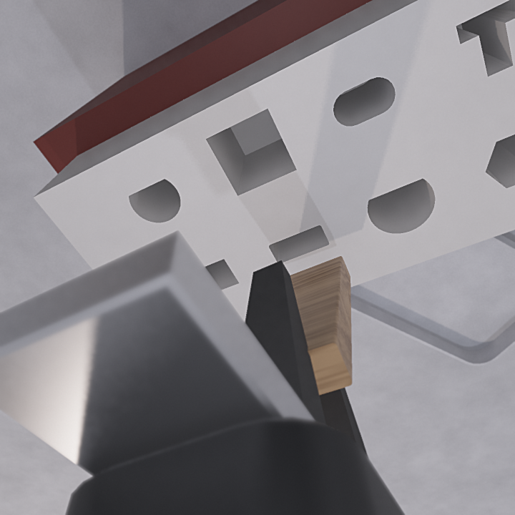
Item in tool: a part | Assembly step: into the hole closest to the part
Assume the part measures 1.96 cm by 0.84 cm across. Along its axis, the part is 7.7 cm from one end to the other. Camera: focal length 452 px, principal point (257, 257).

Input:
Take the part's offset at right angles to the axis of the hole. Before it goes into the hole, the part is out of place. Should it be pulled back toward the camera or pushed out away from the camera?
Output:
Pulled back
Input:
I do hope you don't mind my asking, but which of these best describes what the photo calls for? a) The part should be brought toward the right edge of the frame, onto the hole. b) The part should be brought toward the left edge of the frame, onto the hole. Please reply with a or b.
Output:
b
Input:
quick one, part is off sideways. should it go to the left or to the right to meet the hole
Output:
to the left
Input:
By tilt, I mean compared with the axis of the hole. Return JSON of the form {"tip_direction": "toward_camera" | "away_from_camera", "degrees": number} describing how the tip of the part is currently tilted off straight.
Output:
{"tip_direction": "away_from_camera", "degrees": 22}
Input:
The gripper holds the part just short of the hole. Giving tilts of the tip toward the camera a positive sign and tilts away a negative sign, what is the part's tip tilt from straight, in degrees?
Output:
-22°
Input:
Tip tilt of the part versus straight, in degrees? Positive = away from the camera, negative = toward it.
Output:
+22°
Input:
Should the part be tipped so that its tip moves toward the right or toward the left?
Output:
Its tip should move toward the left.
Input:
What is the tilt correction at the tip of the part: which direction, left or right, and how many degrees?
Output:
Left, 6°
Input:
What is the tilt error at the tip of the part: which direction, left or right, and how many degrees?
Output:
Right, 6°
